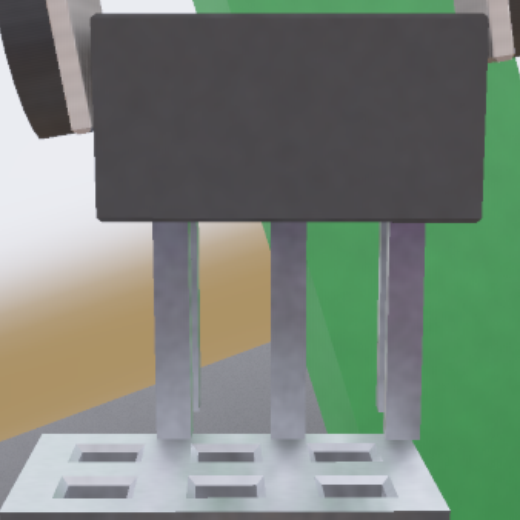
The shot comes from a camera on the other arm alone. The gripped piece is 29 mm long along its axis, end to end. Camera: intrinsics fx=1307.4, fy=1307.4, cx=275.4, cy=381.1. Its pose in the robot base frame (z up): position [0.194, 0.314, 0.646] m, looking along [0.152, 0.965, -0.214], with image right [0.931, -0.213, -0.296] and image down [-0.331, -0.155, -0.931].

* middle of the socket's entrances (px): x=226, y=468
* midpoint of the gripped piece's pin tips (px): x=288, y=420
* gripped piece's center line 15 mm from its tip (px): x=288, y=216
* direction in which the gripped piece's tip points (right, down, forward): [0.00, 0.98, 0.22]
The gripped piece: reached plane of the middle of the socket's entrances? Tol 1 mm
yes
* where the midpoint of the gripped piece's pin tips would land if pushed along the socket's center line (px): x=288, y=424
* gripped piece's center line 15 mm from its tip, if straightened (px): x=290, y=216
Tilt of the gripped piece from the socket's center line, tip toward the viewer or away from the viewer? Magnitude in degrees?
1° away
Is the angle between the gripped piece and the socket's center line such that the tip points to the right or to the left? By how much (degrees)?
0°
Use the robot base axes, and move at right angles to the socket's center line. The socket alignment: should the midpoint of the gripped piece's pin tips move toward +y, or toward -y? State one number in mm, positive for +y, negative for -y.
-10.8
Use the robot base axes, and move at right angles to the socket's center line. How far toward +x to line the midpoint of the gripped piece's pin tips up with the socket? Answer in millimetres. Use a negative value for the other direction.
-6.5
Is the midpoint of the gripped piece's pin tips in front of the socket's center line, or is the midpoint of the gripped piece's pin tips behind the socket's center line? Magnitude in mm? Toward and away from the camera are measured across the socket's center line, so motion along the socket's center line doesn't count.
12.0 mm behind
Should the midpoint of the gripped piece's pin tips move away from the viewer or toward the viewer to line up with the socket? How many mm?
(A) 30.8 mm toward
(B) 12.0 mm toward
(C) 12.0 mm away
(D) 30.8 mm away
B
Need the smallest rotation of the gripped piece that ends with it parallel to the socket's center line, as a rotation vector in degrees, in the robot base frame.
[-1, 1, 0]
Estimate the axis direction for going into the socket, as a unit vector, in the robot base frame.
[-0.30, 0.05, -0.95]
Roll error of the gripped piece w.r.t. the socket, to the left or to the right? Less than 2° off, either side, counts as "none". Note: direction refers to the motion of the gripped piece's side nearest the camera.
left
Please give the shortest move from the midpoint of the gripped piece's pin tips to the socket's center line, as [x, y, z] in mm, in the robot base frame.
[-6.5, -10.8, 1.4]
